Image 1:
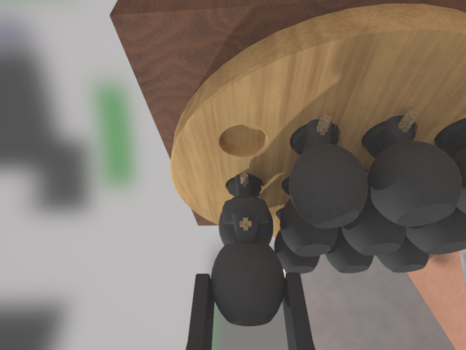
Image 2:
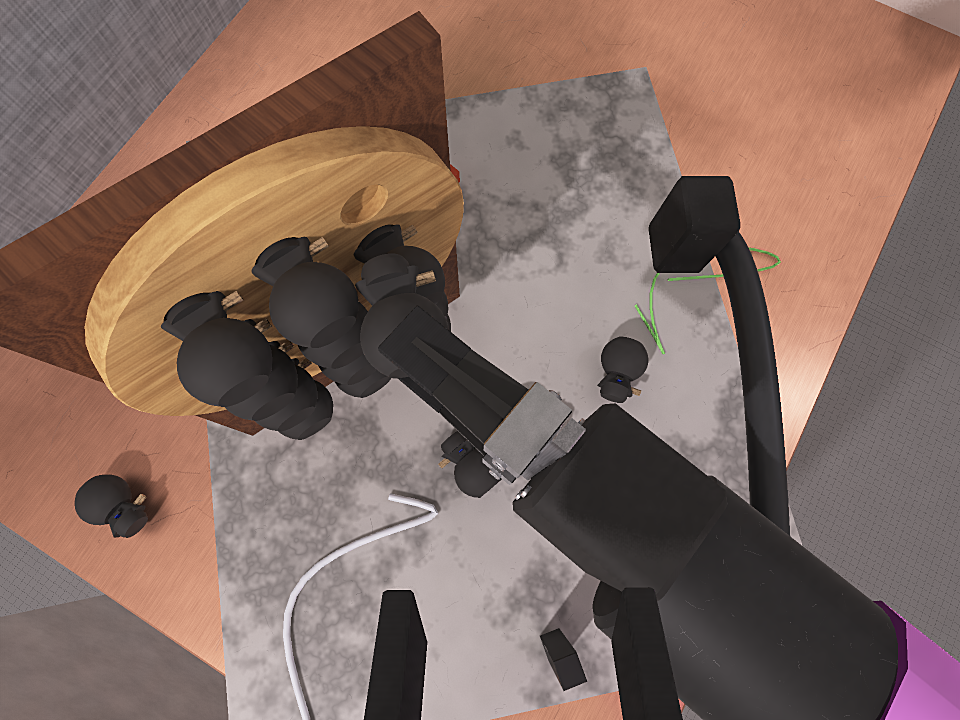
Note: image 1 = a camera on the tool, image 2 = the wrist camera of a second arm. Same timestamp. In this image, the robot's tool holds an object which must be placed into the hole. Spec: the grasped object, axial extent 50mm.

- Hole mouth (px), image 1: (243, 141)
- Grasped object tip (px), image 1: (244, 201)
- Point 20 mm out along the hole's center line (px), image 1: (244, 174)
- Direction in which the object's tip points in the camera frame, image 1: [-0.02, -0.96, 0.28]
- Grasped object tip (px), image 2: (383, 264)
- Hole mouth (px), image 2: (364, 205)
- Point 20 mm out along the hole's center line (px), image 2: (388, 237)
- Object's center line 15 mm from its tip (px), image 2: (392, 294)
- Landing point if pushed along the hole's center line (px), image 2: (347, 215)
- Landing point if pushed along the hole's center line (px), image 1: (243, 152)
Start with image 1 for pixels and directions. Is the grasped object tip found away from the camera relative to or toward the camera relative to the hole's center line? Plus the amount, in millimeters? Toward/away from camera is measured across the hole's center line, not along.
Away, 9.2 mm
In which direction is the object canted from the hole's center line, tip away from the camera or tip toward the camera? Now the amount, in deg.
Toward, 18.1°
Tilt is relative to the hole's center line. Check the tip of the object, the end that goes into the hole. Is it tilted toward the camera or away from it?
Toward the camera
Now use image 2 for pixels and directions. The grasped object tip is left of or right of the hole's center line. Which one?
Left
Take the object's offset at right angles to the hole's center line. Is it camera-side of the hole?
Yes.
